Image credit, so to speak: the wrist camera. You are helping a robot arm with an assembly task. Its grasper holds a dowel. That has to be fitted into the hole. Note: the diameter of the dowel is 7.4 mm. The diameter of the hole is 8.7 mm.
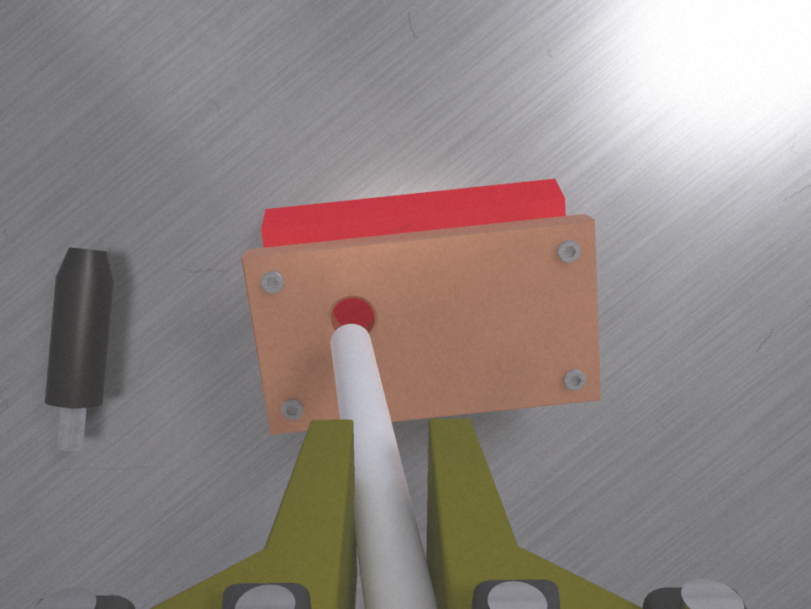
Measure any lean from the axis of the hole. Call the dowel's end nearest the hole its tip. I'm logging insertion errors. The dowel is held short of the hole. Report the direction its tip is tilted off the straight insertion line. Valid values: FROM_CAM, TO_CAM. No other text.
TO_CAM
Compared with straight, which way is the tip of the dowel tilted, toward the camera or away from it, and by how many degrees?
Toward the camera, 5.9°
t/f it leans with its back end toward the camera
false
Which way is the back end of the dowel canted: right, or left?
It's canted right.
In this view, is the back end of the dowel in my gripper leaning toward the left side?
No
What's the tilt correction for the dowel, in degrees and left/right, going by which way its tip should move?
8.6° right
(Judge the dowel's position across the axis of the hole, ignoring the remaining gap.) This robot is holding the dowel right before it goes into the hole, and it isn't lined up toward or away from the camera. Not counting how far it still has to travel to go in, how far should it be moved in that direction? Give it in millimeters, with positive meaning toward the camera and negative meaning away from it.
+1.4 mm
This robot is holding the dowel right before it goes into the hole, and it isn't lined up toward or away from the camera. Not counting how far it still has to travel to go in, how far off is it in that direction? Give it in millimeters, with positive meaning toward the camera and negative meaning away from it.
-1.4 mm
